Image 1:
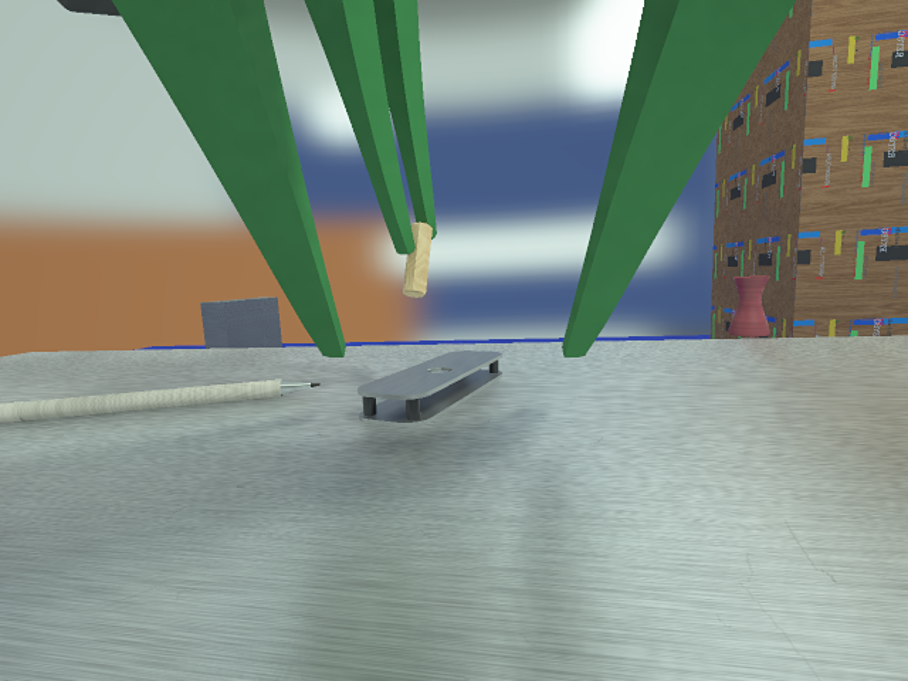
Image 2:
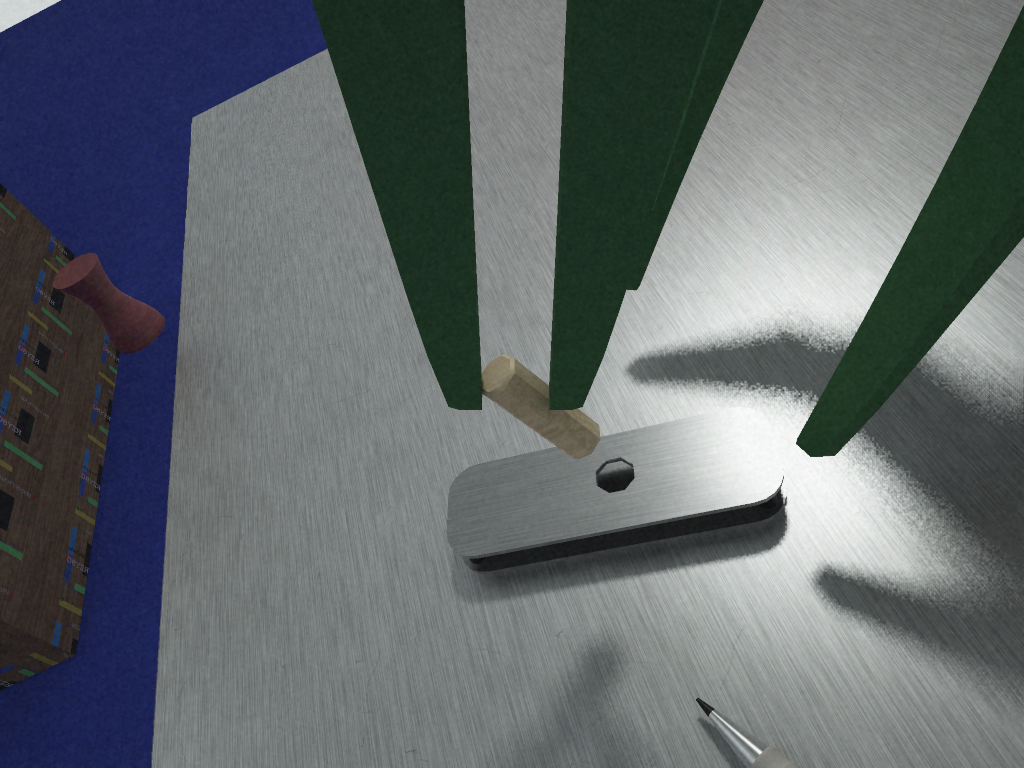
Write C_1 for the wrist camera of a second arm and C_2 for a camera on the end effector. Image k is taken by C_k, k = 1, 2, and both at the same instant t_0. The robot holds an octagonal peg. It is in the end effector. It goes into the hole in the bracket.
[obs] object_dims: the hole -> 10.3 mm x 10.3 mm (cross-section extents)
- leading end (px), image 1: (414, 294)
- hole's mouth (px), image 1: (439, 369)
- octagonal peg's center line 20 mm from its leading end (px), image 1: (418, 251)
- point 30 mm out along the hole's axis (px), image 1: (436, 301)
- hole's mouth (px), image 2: (614, 474)
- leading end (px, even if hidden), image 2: (584, 441)
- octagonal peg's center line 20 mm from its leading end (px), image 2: (531, 400)
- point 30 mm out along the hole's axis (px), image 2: (585, 411)
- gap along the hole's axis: 32.9 mm
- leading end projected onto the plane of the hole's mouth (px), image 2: (618, 510)
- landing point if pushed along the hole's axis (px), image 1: (418, 368)
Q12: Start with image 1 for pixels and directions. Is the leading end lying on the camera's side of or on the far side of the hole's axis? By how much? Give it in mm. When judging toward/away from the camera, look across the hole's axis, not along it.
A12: 5.5 mm to the far side
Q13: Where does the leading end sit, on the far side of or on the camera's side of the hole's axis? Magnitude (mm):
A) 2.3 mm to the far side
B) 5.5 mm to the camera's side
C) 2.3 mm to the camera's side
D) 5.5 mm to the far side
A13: D
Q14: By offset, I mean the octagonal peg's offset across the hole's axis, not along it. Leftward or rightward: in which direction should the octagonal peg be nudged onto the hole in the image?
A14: Rightward
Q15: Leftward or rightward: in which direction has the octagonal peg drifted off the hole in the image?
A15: Leftward
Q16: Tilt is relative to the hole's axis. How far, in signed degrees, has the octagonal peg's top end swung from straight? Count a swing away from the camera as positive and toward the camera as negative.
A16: +18°
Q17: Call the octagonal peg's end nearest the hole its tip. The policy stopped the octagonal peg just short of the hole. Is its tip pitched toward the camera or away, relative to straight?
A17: Its tip is pitched toward the camera.
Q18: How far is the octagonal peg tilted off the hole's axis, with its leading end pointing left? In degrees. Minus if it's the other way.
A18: 9
